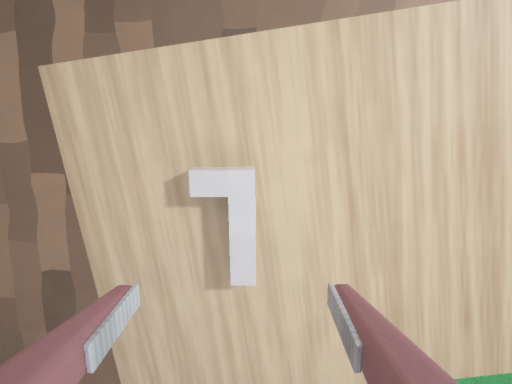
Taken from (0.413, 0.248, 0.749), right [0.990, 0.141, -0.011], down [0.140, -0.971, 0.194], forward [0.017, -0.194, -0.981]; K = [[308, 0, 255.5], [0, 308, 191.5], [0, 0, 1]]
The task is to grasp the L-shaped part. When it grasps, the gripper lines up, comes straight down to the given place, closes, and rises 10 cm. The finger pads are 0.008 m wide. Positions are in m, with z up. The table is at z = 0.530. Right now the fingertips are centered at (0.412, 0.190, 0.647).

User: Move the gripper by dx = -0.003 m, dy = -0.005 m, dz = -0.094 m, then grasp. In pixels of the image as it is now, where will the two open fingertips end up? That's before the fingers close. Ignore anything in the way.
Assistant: (188, 226) and (290, 225)

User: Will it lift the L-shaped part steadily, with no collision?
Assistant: No.
